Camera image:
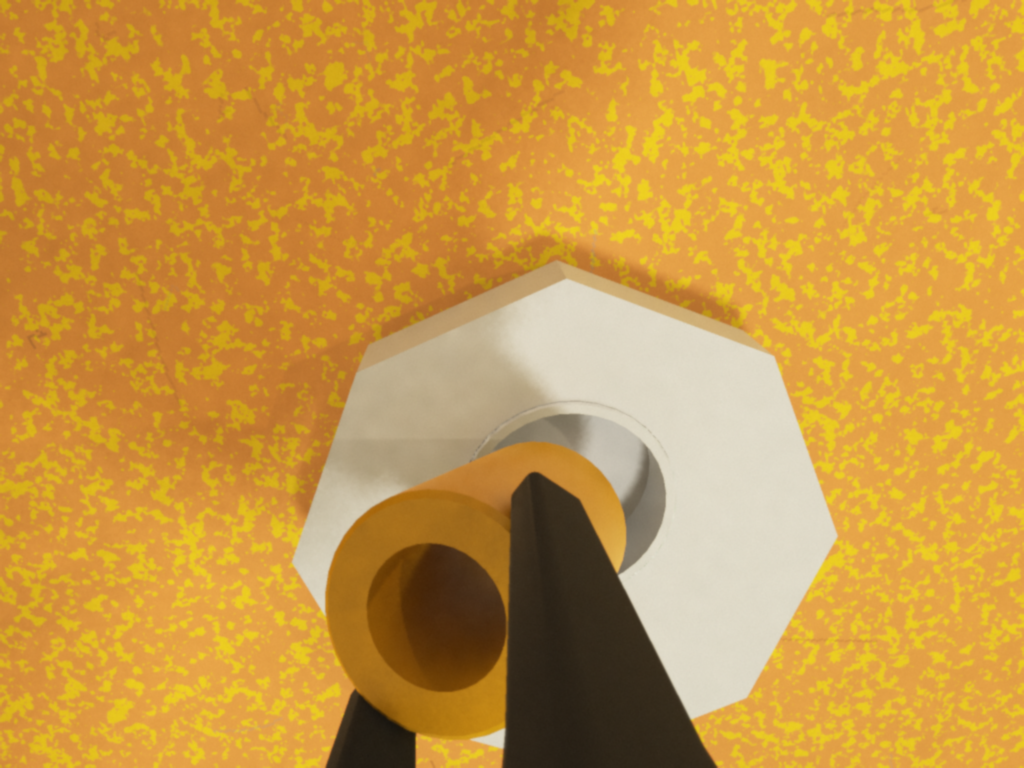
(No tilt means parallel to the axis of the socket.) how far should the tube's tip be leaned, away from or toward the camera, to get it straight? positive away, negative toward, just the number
-19°

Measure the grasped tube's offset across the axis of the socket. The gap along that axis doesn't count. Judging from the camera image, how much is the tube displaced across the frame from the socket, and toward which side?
6.8 mm toward the left

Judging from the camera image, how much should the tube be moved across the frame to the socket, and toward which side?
6.8 mm toward the right

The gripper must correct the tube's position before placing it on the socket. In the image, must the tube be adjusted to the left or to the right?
To the right

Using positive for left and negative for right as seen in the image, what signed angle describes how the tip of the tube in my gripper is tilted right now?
-16°

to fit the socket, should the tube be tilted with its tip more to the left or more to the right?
left
